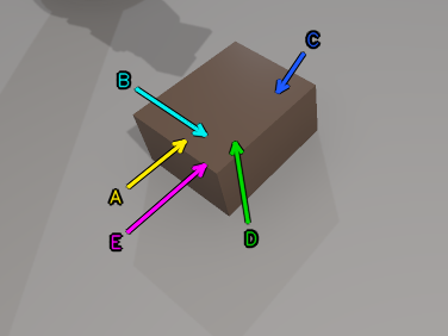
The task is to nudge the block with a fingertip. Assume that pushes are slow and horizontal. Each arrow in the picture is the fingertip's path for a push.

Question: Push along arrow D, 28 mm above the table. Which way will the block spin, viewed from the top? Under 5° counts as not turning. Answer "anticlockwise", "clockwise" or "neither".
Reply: clockwise
